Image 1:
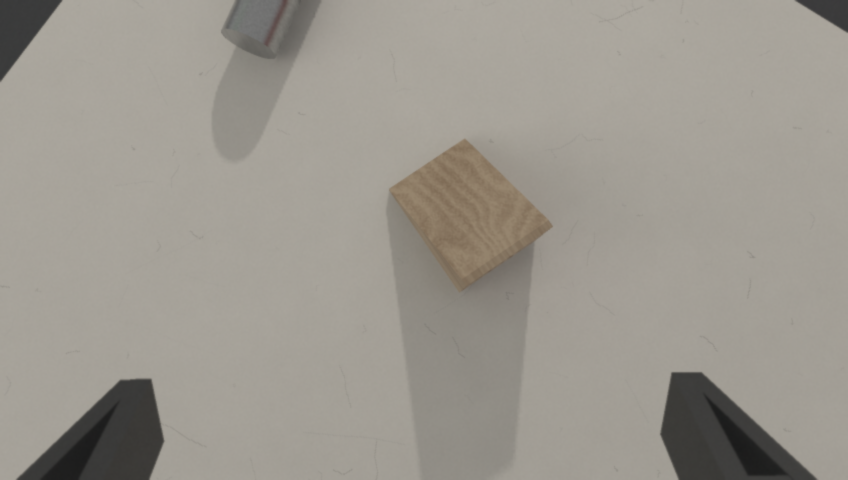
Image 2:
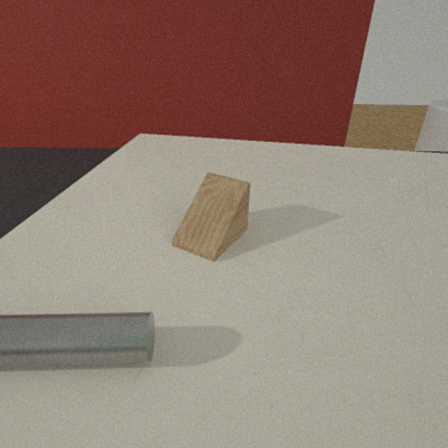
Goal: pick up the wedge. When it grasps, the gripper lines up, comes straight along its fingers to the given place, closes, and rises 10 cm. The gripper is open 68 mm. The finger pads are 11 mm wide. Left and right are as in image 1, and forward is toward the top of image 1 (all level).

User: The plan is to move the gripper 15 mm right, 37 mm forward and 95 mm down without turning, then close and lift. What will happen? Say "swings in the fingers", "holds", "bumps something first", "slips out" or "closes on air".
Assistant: holds
